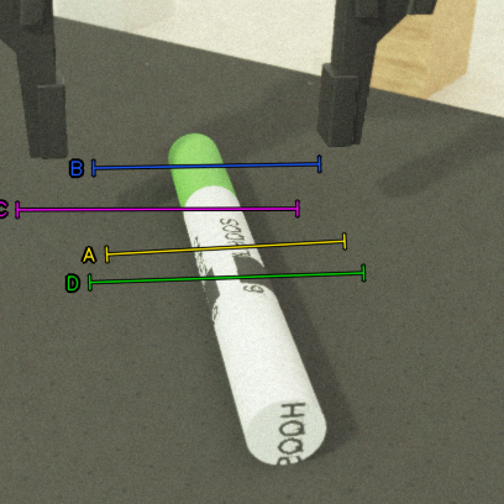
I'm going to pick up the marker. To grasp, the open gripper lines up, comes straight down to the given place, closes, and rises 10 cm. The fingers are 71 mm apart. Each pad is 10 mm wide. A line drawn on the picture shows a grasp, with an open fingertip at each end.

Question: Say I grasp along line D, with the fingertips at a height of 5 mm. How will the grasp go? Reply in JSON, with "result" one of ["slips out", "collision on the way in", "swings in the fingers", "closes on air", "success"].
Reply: {"result": "success"}
